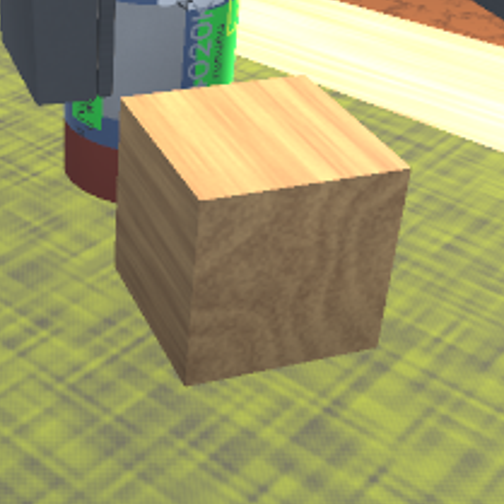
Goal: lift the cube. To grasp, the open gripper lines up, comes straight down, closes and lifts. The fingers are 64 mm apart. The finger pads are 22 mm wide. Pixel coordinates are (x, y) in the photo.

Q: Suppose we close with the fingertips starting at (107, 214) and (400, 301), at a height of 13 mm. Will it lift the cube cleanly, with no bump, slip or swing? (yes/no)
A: yes
